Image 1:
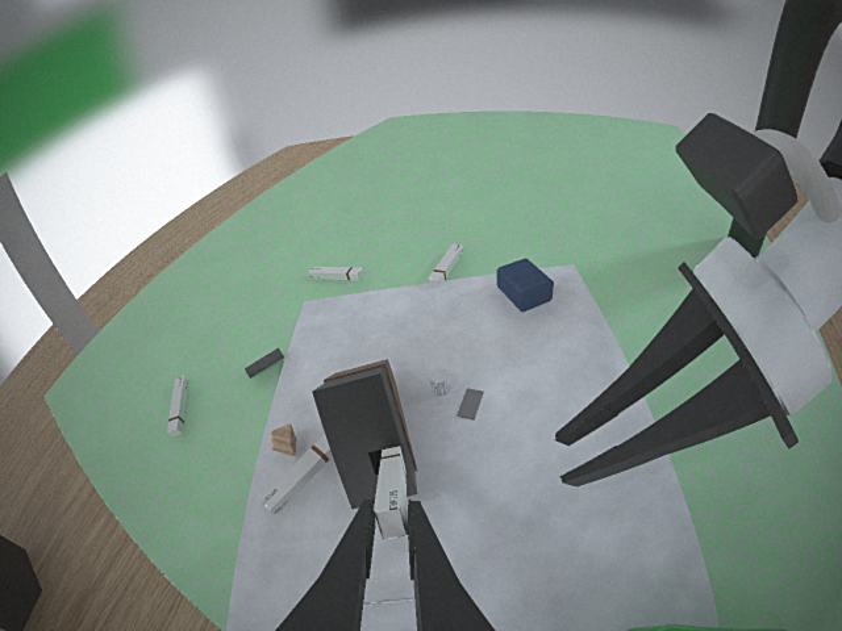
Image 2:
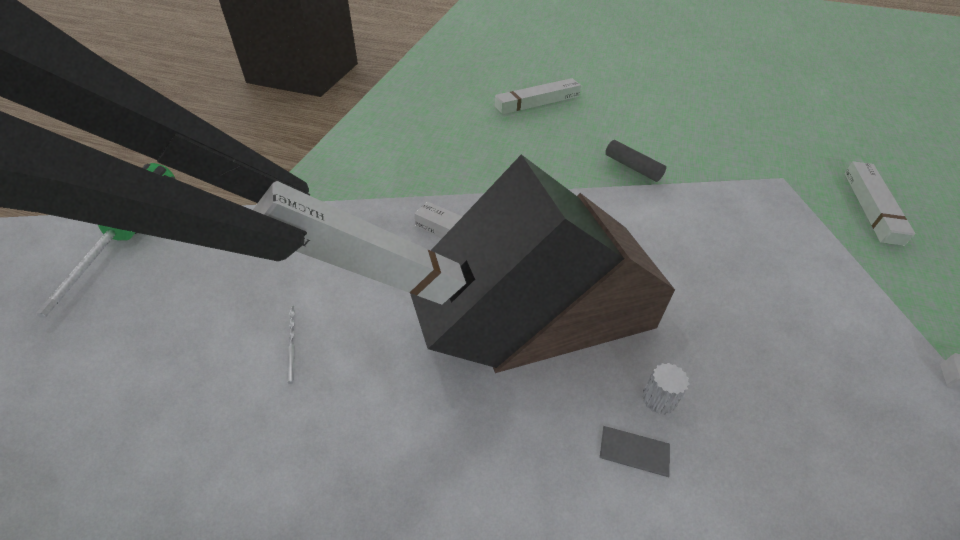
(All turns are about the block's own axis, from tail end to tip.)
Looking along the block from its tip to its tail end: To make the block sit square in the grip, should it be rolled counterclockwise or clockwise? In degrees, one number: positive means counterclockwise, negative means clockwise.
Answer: 14

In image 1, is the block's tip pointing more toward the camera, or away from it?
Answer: Away
